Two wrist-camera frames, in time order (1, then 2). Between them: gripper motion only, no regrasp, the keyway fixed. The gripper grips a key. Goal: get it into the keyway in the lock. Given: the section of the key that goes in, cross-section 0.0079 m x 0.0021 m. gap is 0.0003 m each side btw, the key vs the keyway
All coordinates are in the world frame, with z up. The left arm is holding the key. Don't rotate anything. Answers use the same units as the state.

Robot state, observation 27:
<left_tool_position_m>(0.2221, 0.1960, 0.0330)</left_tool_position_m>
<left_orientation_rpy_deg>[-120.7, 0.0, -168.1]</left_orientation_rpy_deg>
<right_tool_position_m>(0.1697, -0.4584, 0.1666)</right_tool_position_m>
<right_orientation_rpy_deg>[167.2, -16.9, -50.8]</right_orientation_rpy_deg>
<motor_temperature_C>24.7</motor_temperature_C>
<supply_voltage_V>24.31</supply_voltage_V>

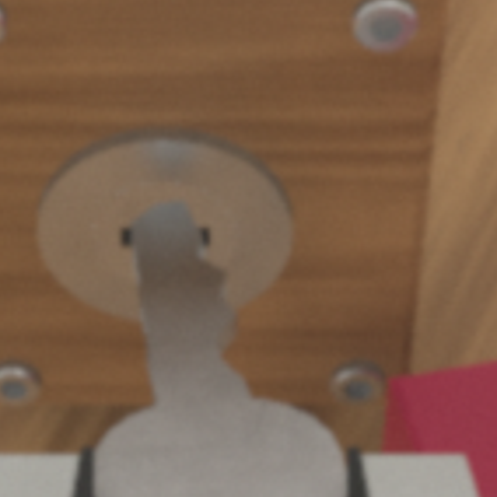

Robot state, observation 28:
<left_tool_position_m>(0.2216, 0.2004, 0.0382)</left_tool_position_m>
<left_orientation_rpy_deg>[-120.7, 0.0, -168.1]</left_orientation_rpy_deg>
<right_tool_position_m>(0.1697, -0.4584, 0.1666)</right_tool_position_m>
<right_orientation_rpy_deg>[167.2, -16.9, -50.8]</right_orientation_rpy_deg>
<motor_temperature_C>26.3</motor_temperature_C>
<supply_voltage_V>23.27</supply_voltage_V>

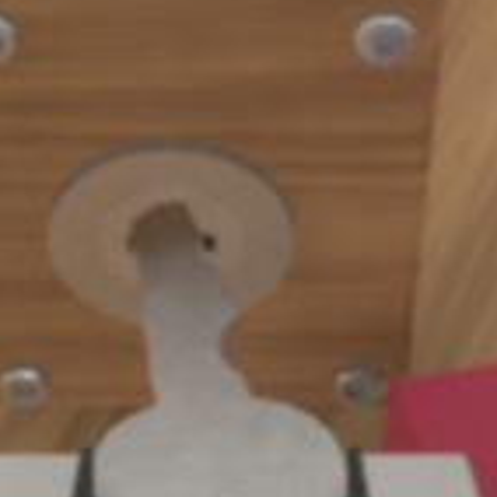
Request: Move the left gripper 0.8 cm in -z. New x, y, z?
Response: (0.2216, 0.2004, 0.0302)
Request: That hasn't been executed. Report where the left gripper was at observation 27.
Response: (0.2221, 0.1960, 0.0330)
